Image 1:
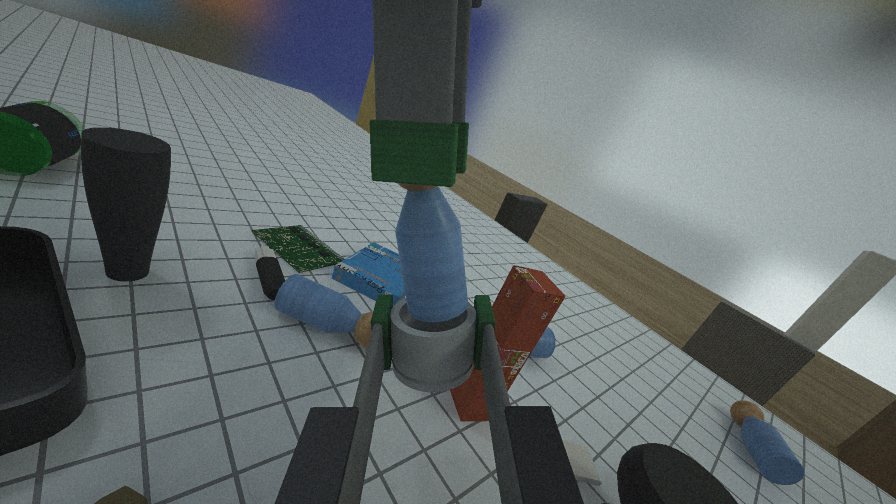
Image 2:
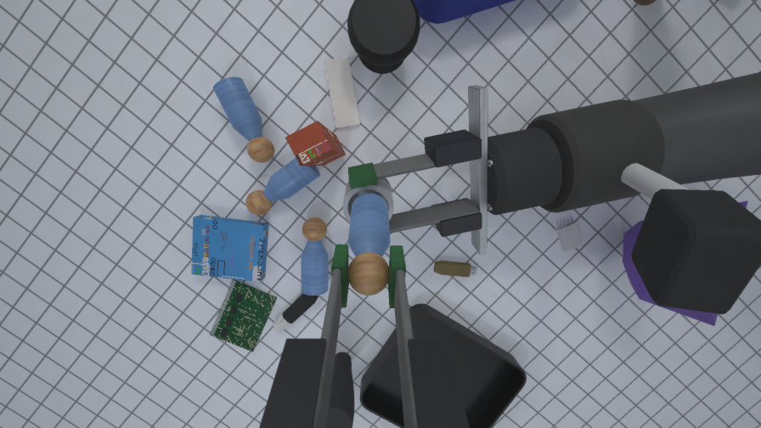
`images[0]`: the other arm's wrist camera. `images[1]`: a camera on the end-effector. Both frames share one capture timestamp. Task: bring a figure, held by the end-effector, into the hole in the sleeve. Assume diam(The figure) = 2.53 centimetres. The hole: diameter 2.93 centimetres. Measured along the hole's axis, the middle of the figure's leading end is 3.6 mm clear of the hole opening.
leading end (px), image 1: (438,306)
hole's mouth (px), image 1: (433,312)
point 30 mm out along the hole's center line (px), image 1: (434,246)
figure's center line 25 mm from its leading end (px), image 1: (431,251)
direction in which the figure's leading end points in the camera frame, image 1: [0.10, 0.93, 0.34]
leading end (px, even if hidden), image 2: (369,208)
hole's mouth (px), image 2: (368,208)
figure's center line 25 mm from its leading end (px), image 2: (369,231)
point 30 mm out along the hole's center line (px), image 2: (367,231)
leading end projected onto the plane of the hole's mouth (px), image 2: (369,205)
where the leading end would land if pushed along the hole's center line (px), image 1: (438,314)

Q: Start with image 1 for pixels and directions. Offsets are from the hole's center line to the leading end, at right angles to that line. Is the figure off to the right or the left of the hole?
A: It's off to the right.

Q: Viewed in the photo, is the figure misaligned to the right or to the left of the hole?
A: Right

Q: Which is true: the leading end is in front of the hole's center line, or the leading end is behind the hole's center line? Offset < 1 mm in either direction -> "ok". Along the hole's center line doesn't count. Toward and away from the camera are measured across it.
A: in front

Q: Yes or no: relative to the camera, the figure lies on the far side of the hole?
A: No

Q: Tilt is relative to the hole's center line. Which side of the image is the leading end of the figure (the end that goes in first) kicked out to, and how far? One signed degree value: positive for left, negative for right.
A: -7°

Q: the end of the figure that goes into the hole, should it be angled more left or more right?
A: left

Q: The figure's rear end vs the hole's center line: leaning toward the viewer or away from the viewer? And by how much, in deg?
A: 1° away

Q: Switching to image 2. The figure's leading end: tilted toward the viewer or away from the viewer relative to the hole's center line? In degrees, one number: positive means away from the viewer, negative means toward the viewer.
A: -8

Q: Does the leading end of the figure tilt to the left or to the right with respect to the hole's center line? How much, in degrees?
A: 0°

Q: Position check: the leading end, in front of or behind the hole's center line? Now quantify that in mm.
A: 2.2 mm in front
